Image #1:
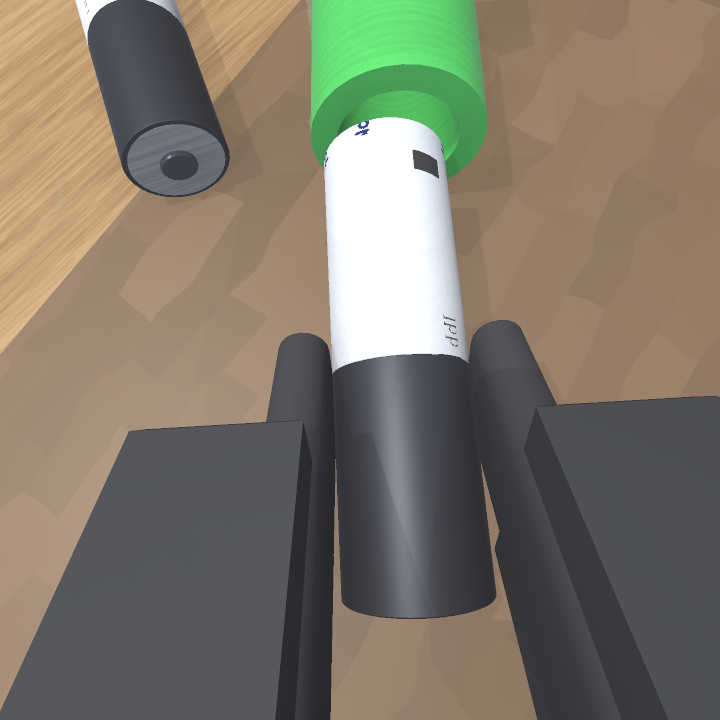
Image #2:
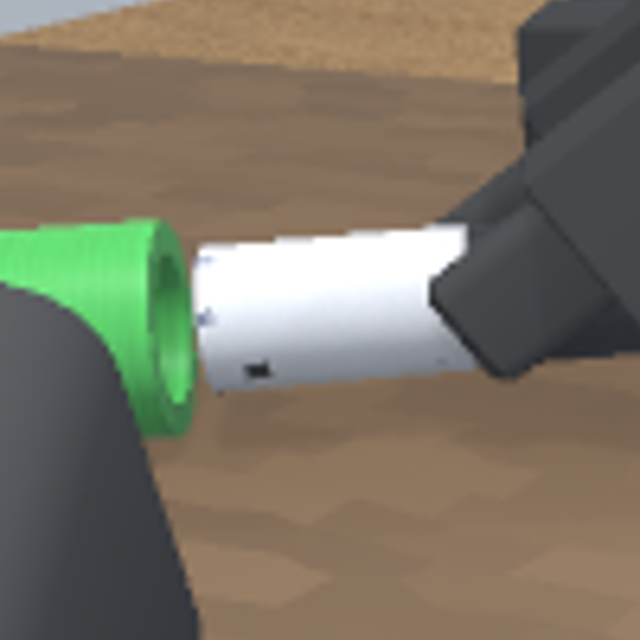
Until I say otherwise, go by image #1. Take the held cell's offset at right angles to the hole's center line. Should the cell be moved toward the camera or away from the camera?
away from the camera
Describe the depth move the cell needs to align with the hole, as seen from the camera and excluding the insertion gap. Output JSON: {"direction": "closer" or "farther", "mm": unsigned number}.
{"direction": "farther", "mm": 1.9}
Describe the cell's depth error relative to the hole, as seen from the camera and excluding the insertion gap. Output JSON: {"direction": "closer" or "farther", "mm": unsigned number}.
{"direction": "closer", "mm": 1.9}
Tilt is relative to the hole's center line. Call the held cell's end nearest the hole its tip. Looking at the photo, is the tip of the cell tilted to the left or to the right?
To the left.
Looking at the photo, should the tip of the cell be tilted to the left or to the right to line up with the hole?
To the right.
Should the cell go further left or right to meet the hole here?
right
